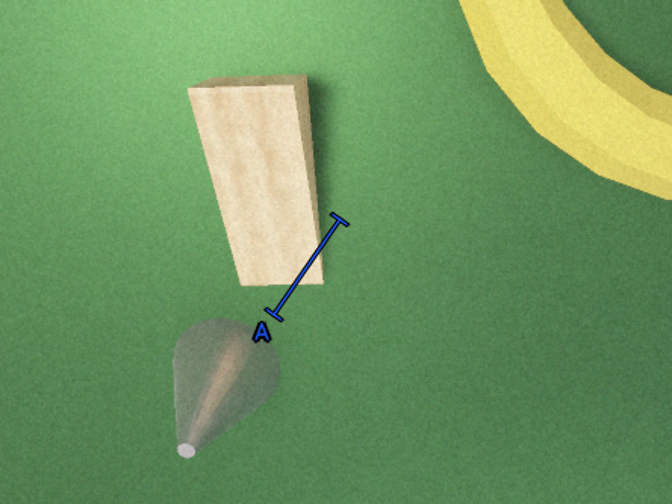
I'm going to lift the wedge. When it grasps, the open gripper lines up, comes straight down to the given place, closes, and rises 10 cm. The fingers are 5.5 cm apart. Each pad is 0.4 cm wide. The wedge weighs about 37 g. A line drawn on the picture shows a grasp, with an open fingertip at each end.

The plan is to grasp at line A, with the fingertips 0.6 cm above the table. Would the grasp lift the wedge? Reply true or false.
false
